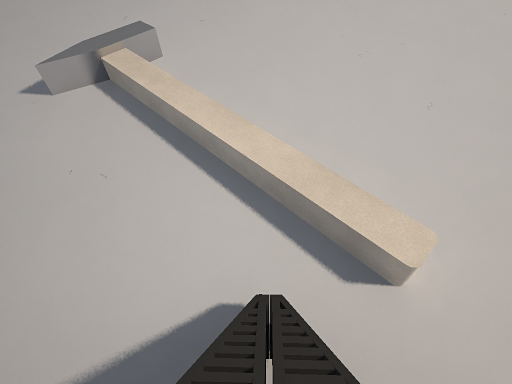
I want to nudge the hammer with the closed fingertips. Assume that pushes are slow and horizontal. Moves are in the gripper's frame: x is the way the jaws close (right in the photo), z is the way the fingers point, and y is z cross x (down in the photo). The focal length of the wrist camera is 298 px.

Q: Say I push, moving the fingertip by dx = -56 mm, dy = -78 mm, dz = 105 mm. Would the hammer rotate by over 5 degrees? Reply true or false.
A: true

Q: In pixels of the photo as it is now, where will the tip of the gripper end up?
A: [183, 104]
